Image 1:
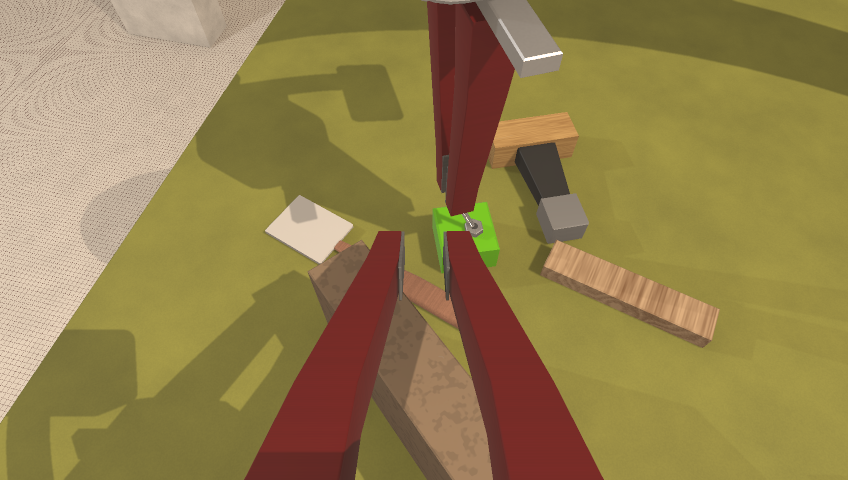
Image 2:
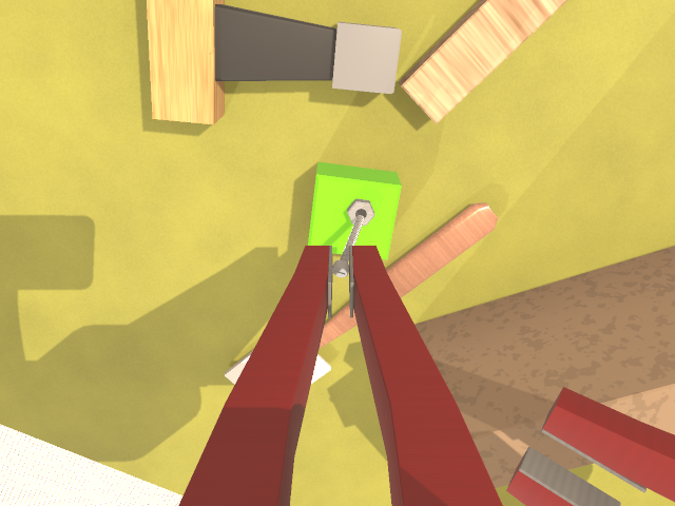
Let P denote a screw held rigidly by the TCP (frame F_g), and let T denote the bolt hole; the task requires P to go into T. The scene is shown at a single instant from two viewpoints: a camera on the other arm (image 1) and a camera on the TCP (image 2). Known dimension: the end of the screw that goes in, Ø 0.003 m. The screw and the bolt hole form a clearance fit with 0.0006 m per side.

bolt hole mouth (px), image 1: (474,225)
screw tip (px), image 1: (472,225)
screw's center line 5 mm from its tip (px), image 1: (468,219)
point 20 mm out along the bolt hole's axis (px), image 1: (477,202)
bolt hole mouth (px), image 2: (361,214)
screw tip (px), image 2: (360,217)
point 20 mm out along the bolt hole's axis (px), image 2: (363,235)
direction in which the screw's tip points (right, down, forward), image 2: [0.29, -0.72, 0.63]
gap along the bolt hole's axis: 0.8 mm
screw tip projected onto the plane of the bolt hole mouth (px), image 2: (360,217)
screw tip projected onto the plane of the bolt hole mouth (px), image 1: (472,226)

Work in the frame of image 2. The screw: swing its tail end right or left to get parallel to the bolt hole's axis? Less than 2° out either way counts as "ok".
right

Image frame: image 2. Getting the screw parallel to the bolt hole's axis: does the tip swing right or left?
left

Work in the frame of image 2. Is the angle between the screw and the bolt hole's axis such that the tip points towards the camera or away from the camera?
towards

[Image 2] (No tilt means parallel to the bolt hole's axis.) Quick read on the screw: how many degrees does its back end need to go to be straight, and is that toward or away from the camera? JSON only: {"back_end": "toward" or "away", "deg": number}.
{"back_end": "toward", "deg": 23}

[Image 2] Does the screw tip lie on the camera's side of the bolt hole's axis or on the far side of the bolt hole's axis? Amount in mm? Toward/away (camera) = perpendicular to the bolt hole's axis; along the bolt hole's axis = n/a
far side, 1.1 mm

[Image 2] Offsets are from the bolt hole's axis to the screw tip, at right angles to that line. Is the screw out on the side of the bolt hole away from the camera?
Yes
